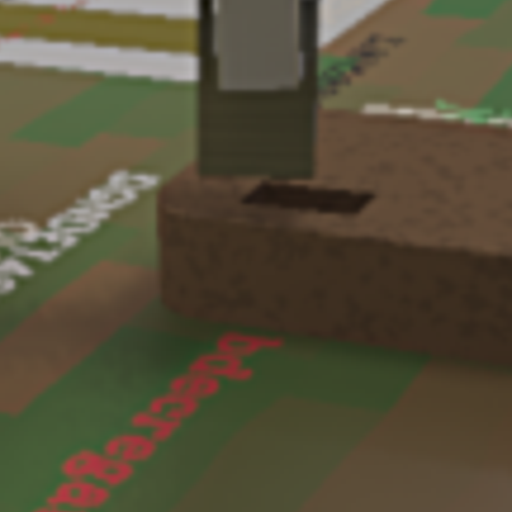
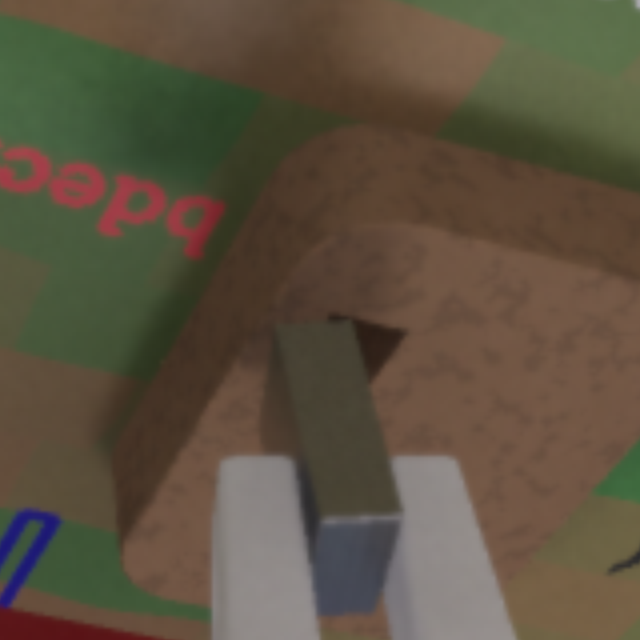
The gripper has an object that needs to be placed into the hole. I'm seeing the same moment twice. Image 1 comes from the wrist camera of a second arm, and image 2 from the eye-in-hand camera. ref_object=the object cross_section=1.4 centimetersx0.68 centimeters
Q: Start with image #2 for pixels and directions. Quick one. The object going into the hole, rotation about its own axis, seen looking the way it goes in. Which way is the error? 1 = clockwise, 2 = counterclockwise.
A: 2
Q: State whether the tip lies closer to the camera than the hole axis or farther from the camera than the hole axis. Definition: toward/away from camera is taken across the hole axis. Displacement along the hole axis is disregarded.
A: Closer
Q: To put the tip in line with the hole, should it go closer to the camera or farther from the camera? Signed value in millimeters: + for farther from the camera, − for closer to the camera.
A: 7
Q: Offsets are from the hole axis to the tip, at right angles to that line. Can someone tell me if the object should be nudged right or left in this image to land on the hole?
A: It should be nudged right.
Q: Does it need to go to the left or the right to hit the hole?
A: right
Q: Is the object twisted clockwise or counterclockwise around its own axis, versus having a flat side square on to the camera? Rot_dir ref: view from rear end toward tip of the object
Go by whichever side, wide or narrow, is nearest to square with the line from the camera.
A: Clockwise
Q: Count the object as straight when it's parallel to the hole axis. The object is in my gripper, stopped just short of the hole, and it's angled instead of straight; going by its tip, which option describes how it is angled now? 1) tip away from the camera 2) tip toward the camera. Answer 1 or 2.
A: 2
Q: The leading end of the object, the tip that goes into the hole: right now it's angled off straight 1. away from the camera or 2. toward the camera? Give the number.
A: 2
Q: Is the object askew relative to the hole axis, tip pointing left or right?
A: Left
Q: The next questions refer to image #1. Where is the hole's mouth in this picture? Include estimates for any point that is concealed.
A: (308, 198)
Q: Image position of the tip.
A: (256, 170)
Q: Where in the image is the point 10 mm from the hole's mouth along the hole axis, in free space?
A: (307, 120)
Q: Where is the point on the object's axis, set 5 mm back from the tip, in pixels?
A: (257, 130)
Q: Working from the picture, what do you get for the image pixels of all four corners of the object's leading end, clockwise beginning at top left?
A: (201, 160), (315, 163), (313, 180), (196, 177)
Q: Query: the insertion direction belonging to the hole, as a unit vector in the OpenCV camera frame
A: [0.06, 0.90, 0.44]
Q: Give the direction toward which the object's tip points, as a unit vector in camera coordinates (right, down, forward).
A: [0.02, 0.92, 0.40]
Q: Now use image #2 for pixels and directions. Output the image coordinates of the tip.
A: (302, 373)
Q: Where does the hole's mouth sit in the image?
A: (333, 376)
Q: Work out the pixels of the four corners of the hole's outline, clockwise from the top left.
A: (331, 312), (408, 331), (334, 435), (261, 419)
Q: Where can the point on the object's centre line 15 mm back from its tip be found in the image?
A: (333, 503)
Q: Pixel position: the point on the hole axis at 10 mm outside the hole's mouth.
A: (348, 454)
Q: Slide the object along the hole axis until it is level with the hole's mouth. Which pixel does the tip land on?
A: (295, 332)
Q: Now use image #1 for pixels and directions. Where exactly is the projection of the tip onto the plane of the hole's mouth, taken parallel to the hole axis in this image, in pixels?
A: (257, 211)
